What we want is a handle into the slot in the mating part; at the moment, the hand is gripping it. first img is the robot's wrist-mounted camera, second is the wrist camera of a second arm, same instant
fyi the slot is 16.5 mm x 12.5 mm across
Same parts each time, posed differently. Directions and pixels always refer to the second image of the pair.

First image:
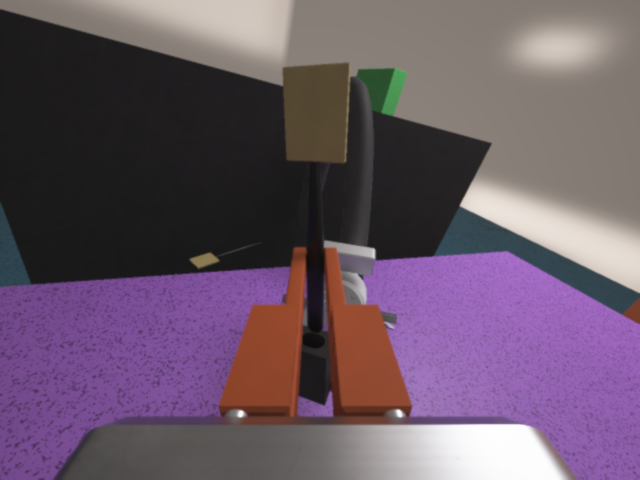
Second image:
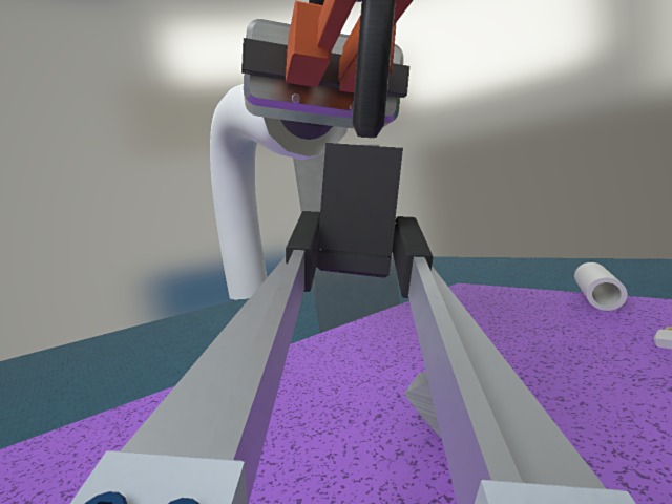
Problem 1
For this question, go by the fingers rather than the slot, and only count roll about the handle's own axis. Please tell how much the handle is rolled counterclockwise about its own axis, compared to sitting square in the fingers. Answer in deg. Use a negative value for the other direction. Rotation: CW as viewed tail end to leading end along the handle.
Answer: -19.4
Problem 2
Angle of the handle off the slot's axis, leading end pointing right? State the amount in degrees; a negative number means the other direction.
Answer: 0.6
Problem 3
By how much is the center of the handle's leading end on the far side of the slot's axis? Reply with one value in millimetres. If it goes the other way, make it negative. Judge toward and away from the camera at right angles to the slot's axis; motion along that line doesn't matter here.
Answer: -5
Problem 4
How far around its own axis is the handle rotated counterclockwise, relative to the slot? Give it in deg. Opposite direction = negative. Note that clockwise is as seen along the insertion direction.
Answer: 1.2
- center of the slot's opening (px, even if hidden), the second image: (366, 149)

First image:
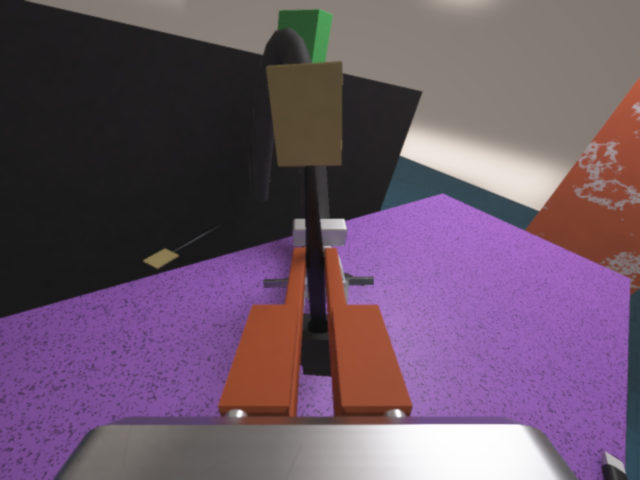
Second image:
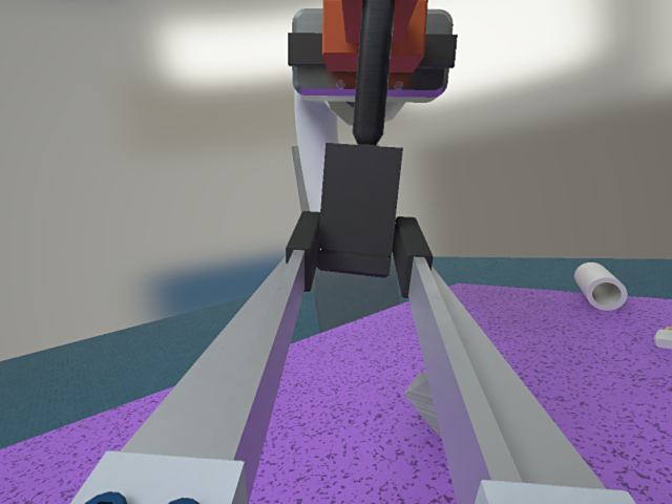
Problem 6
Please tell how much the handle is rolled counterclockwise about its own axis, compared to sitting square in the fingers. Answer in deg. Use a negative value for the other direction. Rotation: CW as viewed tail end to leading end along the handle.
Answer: -6.0
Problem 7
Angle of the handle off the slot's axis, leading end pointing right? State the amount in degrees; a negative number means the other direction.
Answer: 0.6
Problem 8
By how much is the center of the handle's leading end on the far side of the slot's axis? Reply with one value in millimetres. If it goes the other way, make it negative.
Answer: 0
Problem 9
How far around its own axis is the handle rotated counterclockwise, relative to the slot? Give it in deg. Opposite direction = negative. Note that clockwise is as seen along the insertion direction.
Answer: 0.0
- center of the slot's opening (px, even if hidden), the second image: (366, 149)

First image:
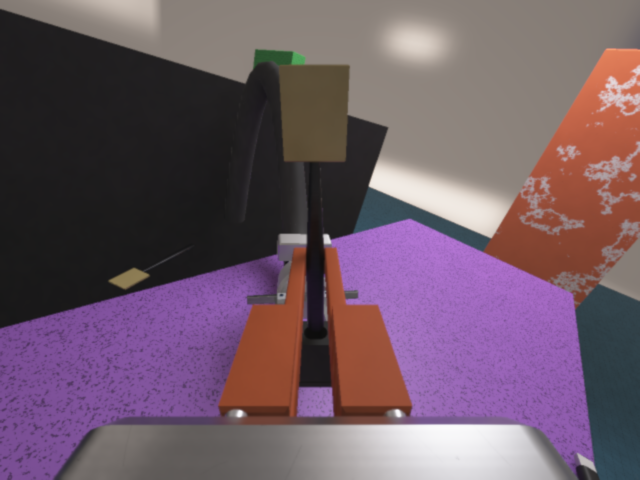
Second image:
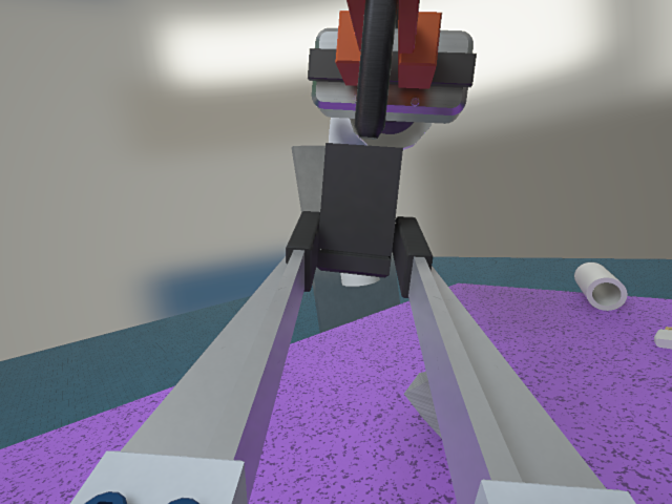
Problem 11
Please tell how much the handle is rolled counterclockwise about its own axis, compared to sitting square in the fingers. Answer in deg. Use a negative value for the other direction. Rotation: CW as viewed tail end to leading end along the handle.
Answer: 0.0
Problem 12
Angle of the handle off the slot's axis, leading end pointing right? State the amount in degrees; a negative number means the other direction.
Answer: -0.1
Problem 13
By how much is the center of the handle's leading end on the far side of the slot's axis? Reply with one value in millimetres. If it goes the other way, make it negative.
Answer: 2
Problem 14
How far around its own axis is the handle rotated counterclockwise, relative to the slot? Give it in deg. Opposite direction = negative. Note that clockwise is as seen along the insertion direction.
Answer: 0.0
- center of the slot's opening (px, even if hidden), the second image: (366, 149)
